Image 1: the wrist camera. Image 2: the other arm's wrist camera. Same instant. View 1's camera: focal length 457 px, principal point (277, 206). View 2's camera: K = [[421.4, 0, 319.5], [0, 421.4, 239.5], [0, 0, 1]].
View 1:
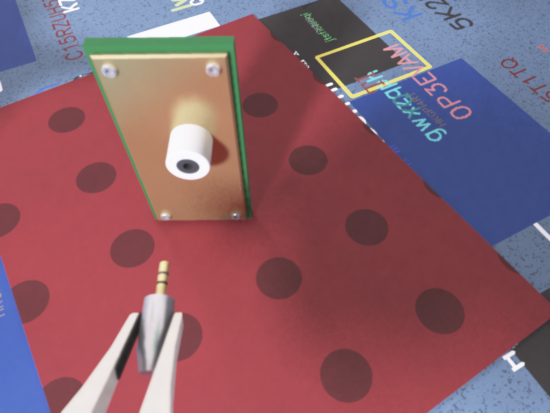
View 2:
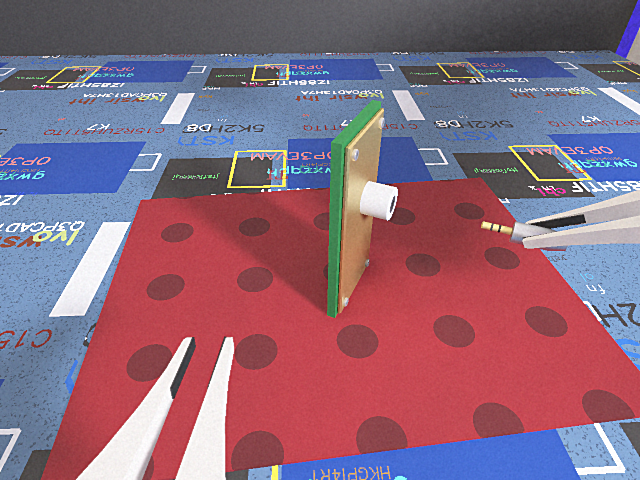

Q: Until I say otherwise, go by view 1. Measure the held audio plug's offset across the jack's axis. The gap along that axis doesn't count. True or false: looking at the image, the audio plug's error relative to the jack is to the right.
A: False
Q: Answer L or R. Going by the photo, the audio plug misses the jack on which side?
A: L
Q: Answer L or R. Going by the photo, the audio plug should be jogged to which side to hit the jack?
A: R
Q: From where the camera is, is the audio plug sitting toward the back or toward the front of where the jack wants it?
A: front
